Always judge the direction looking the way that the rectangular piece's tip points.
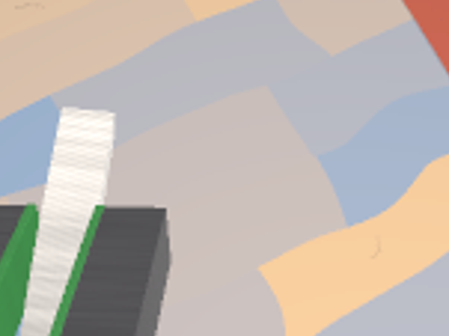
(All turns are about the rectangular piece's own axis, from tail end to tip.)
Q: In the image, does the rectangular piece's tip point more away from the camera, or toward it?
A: away
